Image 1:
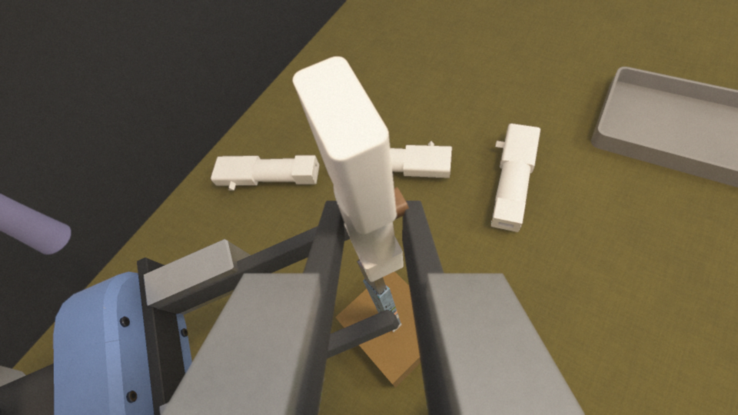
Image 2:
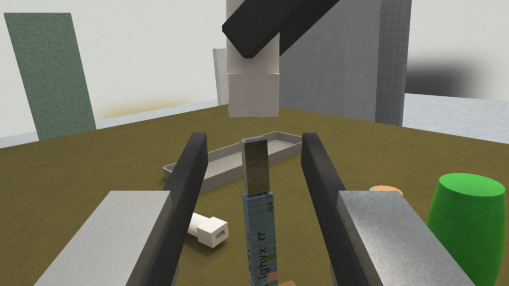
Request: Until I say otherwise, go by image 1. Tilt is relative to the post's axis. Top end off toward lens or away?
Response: toward
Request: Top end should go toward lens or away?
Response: away
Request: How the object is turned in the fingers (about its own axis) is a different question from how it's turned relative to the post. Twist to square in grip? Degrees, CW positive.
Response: +25°
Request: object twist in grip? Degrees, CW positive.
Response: -25°
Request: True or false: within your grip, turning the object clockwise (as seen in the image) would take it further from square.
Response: False
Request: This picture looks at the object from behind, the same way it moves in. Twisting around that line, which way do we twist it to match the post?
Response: Counterclockwise.
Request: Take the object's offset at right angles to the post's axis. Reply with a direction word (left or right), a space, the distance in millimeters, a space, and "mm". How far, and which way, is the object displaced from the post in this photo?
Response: right 5.7 mm
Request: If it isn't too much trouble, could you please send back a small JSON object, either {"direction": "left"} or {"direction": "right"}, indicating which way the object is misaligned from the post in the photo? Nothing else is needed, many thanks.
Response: {"direction": "right"}
